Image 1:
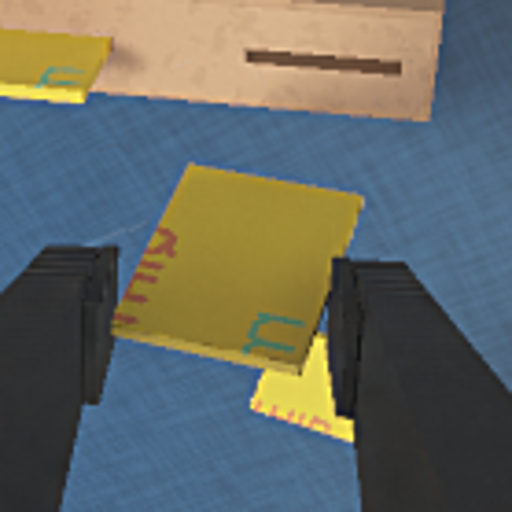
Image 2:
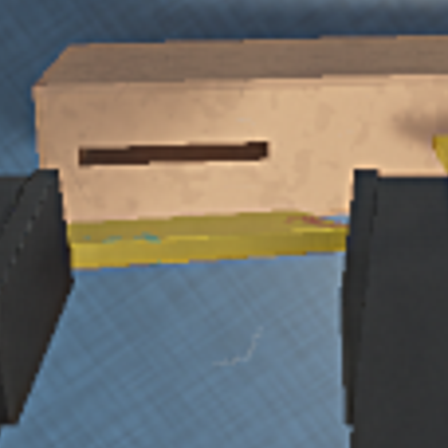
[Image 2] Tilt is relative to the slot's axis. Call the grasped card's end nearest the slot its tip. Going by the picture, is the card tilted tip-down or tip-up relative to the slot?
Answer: tip-down

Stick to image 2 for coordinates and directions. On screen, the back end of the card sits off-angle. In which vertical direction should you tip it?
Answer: Down

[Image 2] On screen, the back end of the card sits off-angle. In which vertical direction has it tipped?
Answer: Up

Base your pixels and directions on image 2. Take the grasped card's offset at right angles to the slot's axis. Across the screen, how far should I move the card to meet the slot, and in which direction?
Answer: 3 mm to the left

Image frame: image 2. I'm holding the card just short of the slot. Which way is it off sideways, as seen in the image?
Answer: Right.

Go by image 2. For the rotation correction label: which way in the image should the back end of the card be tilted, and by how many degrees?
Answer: Left, 7.8°

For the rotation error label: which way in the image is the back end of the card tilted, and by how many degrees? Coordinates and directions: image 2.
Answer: Right, 7.8°

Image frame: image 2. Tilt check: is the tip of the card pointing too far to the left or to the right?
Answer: left
